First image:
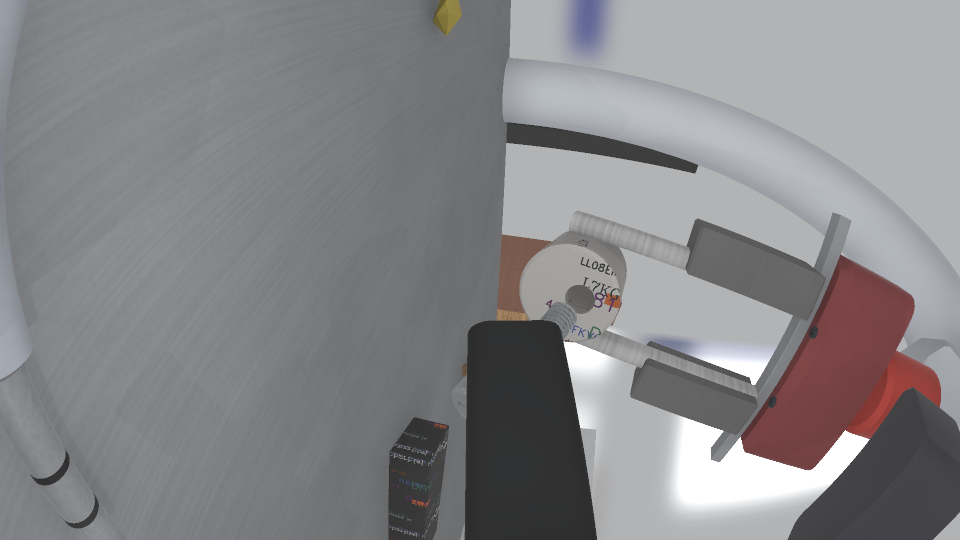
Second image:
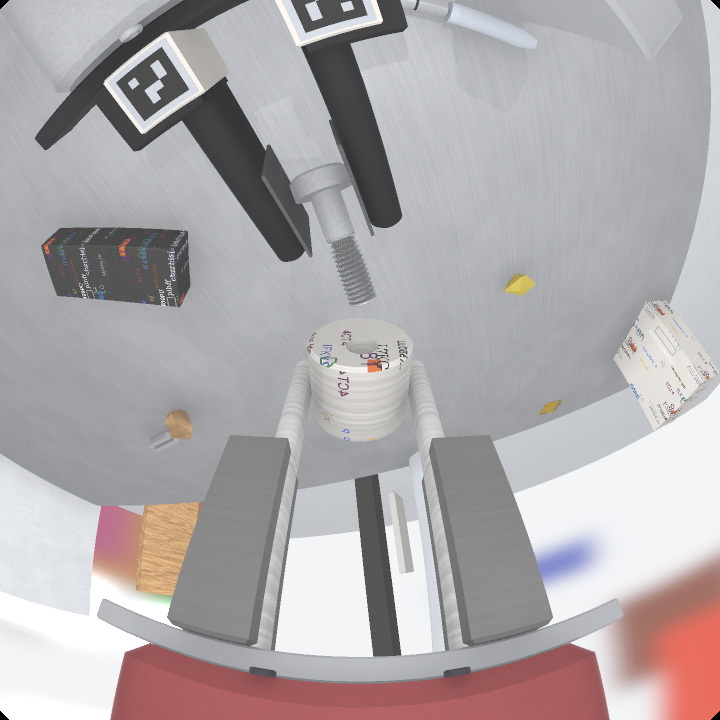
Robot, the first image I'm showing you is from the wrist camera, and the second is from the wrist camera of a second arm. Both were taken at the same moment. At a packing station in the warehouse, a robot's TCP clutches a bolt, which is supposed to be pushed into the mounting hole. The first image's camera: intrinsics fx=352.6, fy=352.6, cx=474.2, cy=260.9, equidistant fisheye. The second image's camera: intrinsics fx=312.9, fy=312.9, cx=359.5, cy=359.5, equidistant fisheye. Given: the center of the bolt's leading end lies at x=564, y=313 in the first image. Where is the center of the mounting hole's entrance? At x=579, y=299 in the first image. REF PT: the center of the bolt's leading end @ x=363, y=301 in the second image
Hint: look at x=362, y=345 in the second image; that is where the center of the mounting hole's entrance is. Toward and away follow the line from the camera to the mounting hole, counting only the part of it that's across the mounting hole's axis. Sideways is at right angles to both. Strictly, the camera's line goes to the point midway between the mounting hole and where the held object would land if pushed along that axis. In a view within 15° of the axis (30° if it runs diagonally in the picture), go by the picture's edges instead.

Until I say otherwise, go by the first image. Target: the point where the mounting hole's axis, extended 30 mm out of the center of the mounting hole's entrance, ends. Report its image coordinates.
x=558, y=337
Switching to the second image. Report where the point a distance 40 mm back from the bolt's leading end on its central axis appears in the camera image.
x=322, y=187
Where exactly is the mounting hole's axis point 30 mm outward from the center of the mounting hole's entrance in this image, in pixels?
x=362, y=261
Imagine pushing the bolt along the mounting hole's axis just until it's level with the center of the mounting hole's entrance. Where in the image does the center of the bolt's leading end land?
x=363, y=342
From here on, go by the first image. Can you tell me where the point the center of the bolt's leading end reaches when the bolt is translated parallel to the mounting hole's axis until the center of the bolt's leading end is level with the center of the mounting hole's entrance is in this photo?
x=574, y=296
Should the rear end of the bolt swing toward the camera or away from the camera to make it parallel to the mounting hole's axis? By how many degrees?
Toward, 20°
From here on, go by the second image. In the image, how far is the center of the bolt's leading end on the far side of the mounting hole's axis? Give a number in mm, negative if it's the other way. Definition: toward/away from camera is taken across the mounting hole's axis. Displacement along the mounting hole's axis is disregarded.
2
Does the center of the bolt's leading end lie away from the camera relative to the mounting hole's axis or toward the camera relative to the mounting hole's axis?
Away
